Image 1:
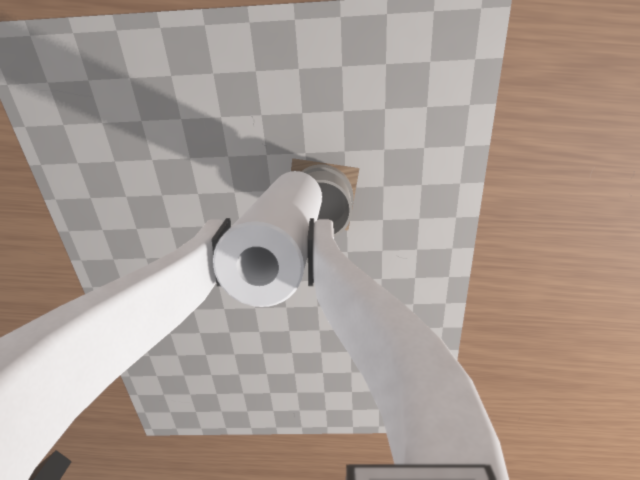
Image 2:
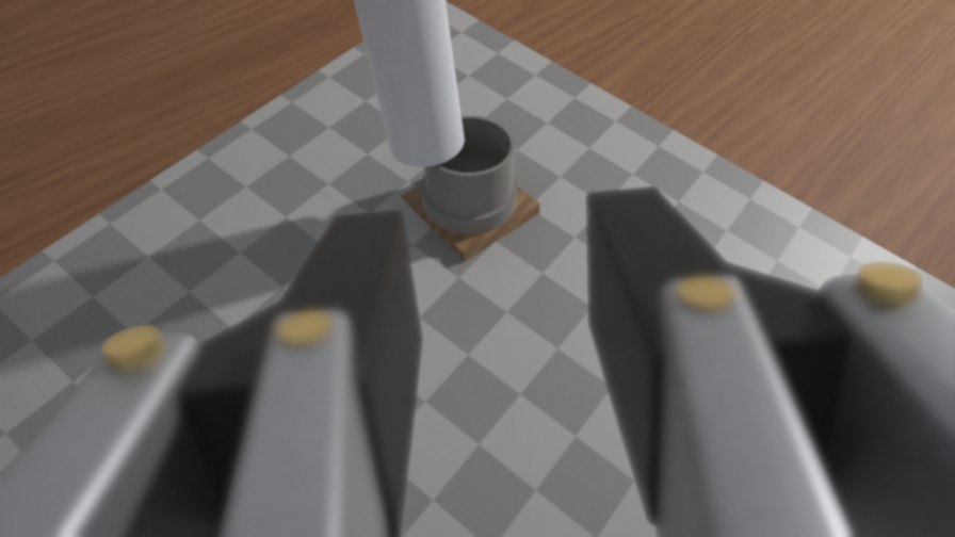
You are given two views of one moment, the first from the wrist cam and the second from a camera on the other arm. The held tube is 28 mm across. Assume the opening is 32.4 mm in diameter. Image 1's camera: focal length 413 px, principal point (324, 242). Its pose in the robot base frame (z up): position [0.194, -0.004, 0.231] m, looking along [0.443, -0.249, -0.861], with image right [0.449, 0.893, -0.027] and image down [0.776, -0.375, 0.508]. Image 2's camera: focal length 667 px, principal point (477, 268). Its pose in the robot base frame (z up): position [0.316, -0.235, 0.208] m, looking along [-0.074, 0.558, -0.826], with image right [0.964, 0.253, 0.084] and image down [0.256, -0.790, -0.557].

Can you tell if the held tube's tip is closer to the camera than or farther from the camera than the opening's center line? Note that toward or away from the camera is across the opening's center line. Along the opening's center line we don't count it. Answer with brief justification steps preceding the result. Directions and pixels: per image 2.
Image 2: tip at (426, 142), opening at (468, 144)
Image 1: tip at (296, 197), opening at (320, 210)
Let g be the gap along the axis, d the offset away from image 2's camera, and s the offset to the right in image 2
s ≈ -15.7 mm
In image 2 it looks 0.8 mm out along the axis: 0.77 g + 0.64 d + 0.03 s = 0.8
In image 1 it looks -6.7 mm out along the axis: 0.32 g - 0.7 d + 0.64 s = -6.7
Solving: g = 4.1 mm, d = -2.9 mm
Final answer: Closer
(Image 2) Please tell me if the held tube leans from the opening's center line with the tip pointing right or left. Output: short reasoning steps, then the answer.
Tip at (426, 142)
50 mm back along its center line: (403, 17)
If it were straight, that would be at (417, 18)
The difference has a component of 14.2 px left
At about 3.16 px/mm, that's 14.2 / 3.16 = 4.5 mm
Its tail end leans asin(4.5 / 50) = 5° that way, so its tip points right
Final answer: Right
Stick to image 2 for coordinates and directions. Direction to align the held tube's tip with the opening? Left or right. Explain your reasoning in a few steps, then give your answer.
Tip at (426, 142), opening at (468, 144)
Gap along the axis ≈ 4.0 mm
Pushed straight in, it lands at (427, 150)
Its miss has a component of 41.4 px left
Scale that way ≈ 2.63 px/mm
Offset = 41.4 / 2.63 = 15.7 mm
Final answer: Right
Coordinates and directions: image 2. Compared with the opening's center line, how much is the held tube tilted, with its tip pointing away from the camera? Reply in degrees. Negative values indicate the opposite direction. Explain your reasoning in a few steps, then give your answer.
Tip at (426, 142)
50 mm back along its center line: (403, 17)
If it were straight, that would be at (417, 18)
The difference has a component of 2.7 px farther from the camera
At about 1.66 px/mm, that's 2.7 / 1.66 = 1.6 mm
Its tail end leans asin(1.6 / 50) = 2° that way, so its tip points closer to the camera
Final answer: -2
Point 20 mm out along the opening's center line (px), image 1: (319, 223)
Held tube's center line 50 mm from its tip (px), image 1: (282, 220)
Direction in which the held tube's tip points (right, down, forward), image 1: [0.05, -0.31, 0.95]
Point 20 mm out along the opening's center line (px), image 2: (468, 100)
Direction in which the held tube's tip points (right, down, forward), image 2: [0.09, 0.66, 0.75]
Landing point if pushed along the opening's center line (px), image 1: (296, 194)
